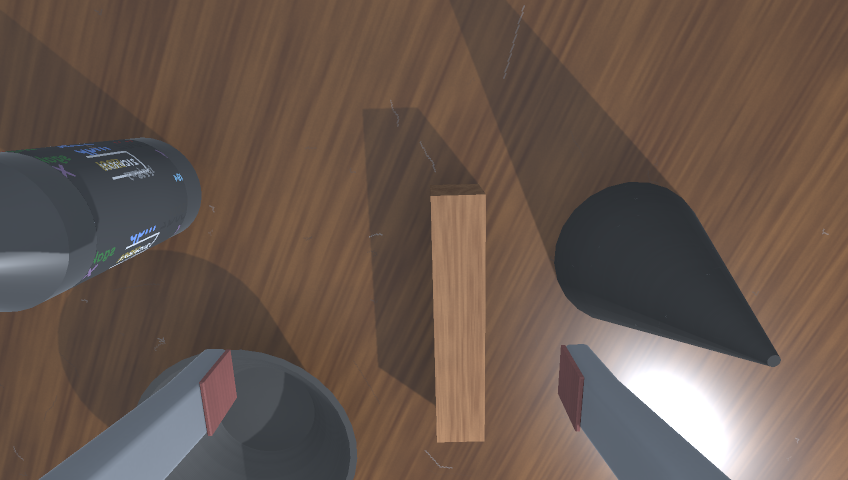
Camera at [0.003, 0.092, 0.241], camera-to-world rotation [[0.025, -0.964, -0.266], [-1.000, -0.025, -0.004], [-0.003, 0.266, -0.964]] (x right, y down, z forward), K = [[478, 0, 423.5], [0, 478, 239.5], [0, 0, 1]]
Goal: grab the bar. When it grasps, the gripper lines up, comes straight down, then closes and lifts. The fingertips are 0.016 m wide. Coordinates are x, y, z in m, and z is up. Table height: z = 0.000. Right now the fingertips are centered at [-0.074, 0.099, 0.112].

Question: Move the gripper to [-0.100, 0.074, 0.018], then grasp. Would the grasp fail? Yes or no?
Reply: No

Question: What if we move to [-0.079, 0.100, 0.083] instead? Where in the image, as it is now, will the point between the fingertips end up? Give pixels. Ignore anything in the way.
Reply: [398, 339]

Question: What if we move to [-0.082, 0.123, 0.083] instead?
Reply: [336, 346]
